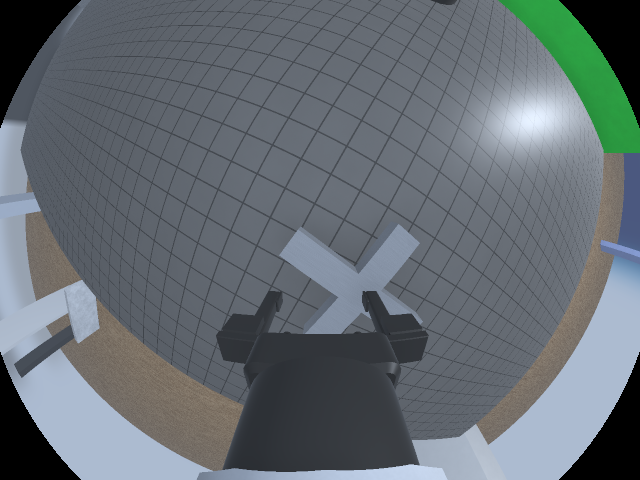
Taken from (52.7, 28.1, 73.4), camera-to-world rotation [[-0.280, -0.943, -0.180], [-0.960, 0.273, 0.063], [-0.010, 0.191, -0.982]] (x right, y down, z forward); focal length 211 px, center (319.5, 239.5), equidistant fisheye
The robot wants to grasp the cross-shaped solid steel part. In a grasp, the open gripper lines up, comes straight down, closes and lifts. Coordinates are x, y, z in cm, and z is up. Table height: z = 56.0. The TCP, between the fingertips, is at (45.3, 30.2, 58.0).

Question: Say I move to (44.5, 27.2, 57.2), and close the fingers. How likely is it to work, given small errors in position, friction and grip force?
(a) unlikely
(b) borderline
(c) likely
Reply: c

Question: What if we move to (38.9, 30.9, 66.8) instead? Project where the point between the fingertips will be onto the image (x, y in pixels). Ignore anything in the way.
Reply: (338, 437)

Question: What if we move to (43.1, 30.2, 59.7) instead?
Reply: (329, 329)

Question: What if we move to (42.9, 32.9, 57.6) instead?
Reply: (300, 324)
